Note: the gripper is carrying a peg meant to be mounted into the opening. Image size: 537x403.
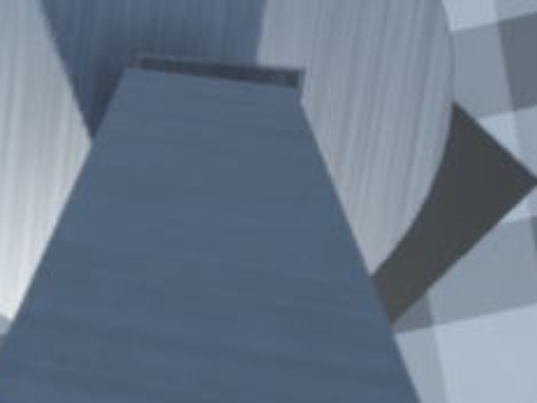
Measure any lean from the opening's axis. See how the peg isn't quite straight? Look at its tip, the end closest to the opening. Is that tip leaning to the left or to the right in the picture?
Right
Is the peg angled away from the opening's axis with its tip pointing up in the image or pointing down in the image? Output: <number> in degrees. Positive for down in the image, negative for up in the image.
1
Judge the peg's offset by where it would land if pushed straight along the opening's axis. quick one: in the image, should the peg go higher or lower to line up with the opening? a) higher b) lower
b
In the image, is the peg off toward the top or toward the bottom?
Top
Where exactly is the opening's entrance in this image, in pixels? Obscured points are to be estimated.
[211, 141]
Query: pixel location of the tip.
[199, 155]
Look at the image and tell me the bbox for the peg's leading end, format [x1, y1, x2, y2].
[116, 74, 286, 237]
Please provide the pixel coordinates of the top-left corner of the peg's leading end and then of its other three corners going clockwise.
[133, 74], [286, 93], [265, 237], [116, 215]
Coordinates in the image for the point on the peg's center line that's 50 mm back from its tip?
[194, 258]
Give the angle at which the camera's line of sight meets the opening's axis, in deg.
18°
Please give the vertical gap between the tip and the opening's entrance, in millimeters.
12.4 mm
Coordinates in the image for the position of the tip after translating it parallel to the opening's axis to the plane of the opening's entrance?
[183, 135]
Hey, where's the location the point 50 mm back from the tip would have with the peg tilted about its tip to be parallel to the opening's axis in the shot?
[290, 274]
